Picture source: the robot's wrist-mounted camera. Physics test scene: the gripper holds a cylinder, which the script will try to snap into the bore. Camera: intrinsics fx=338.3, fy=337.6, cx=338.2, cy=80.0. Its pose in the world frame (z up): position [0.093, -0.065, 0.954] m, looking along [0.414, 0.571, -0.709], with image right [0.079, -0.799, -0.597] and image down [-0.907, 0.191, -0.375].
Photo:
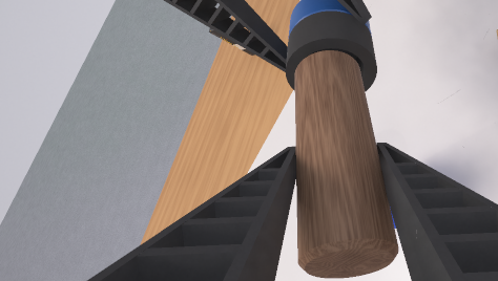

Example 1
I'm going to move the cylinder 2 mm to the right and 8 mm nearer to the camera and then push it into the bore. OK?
No. That move goes the wrong way. Tilt the cylinder's back end 3° to the left, pivoting on its tip. Shift the cylinder 2 mm to the right and 8 mm further from the camera. Then push it straight in.
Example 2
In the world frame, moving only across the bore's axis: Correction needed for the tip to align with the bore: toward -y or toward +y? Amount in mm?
+y, 3 mm
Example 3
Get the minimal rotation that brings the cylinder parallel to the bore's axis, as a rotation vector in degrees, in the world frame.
[-1, 1, -3]
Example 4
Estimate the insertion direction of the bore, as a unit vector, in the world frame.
[0.94, 0.29, -0.20]
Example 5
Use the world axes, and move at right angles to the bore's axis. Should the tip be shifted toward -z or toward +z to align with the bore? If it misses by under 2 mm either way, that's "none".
-z
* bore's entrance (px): [331, 73]
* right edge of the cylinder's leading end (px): [355, 70]
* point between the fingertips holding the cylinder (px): [337, 154]
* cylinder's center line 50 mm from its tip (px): [337, 162]
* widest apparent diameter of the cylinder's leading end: 57 px
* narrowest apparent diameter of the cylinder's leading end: 41 px
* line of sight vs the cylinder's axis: 44°
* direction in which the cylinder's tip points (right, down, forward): [-0.10, -0.71, 0.70]
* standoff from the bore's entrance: 8 mm
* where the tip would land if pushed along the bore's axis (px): [327, 62]
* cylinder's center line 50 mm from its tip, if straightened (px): [330, 163]
